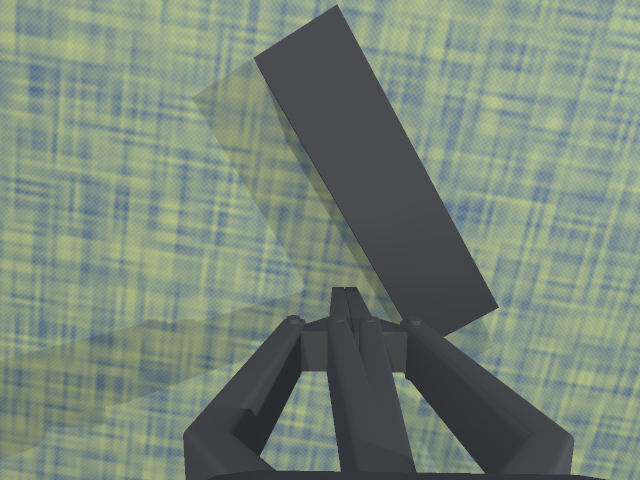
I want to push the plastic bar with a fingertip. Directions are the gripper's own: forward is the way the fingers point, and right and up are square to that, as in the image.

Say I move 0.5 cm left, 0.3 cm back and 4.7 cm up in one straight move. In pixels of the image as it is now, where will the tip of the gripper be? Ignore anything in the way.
(334, 203)

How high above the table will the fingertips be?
1.1 cm

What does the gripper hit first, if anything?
The plastic bar

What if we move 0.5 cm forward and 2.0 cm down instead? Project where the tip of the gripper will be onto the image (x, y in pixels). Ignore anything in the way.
(343, 337)

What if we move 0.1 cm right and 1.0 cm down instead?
(346, 321)

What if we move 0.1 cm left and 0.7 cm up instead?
(341, 287)

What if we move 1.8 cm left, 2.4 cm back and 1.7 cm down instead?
(305, 358)

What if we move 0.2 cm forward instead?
(344, 299)
